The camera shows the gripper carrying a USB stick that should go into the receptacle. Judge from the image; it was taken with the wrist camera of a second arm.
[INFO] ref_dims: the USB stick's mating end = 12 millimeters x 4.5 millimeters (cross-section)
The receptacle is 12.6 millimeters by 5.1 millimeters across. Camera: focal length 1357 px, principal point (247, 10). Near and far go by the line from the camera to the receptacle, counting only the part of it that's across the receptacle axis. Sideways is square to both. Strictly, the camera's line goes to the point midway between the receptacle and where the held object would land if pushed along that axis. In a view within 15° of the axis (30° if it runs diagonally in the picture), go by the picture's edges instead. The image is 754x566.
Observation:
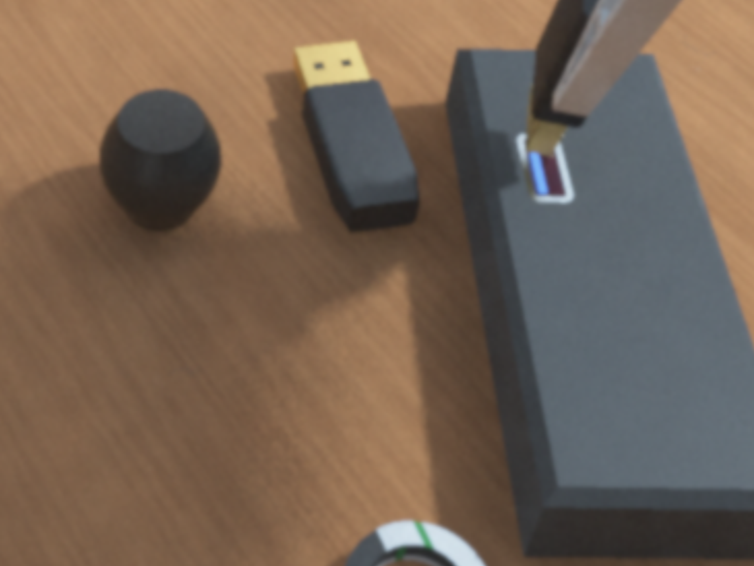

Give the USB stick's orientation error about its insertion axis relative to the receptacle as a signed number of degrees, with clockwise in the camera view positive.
10.7°
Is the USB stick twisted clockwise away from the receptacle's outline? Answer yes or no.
Yes
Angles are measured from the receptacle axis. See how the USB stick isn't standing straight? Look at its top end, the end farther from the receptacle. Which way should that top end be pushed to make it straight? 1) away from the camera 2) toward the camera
1
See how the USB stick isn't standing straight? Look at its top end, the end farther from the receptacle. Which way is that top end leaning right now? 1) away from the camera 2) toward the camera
2
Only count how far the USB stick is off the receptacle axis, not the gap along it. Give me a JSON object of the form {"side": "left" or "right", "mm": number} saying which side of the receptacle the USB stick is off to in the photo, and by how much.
{"side": "left", "mm": 2.7}
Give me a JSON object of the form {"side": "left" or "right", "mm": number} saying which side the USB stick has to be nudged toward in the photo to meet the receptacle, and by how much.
{"side": "right", "mm": 2.7}
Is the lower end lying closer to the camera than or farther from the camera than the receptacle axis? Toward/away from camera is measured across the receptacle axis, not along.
farther
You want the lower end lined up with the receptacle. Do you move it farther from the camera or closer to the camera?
closer
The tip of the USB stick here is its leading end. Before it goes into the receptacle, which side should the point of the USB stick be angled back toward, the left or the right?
It should be angled back toward the right.
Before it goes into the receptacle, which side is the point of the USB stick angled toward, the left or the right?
It's angled toward the left.
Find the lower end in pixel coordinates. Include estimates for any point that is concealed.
(540, 122)
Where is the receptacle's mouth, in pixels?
(544, 167)
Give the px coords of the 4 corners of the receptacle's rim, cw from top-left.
(522, 138), (552, 139), (567, 197), (535, 196)
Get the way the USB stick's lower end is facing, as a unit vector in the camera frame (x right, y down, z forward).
[-0.06, 0.54, 0.84]
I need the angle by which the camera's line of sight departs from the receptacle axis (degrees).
44.0
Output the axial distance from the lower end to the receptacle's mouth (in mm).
6.8
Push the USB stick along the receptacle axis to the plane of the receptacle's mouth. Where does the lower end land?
(532, 150)
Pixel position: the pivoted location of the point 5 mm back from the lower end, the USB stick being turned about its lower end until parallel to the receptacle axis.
(546, 101)
